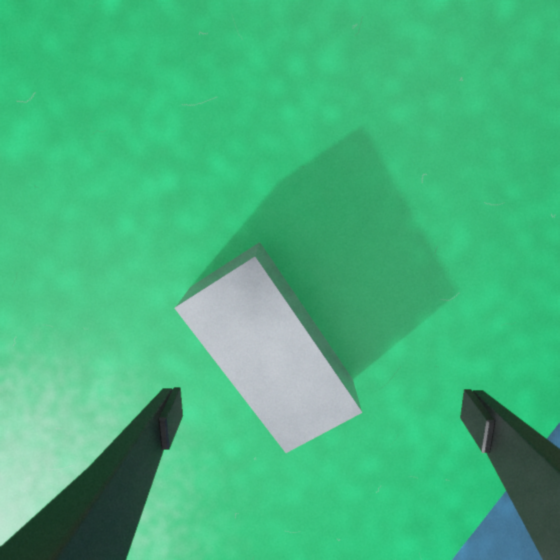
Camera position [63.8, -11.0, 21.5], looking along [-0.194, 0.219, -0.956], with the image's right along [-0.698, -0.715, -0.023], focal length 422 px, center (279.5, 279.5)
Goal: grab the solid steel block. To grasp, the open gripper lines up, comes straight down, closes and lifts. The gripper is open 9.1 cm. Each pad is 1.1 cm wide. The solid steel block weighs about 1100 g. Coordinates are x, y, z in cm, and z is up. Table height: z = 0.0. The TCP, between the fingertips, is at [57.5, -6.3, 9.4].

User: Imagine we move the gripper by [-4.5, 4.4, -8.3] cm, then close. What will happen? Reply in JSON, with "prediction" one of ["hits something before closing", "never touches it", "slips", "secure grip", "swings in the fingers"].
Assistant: {"prediction": "slips"}
